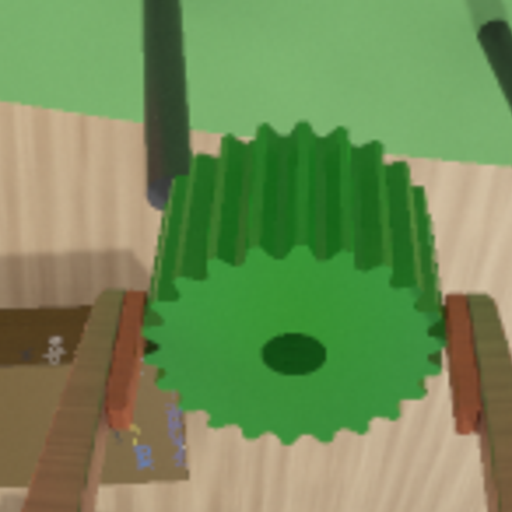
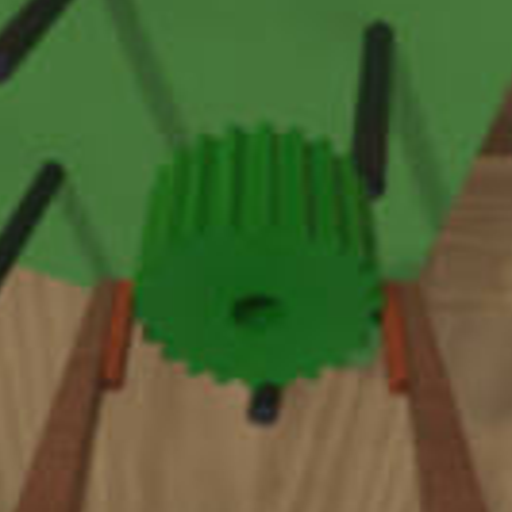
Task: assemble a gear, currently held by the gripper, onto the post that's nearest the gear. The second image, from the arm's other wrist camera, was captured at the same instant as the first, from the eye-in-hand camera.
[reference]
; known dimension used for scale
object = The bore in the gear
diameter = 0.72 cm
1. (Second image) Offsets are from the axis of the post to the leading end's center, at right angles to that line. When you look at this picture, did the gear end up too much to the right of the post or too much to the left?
left
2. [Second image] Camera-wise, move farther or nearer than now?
Nearer
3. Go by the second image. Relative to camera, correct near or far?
Near
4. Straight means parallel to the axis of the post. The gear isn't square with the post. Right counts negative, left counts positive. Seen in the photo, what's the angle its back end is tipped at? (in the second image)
-8°
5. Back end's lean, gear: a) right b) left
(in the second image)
a
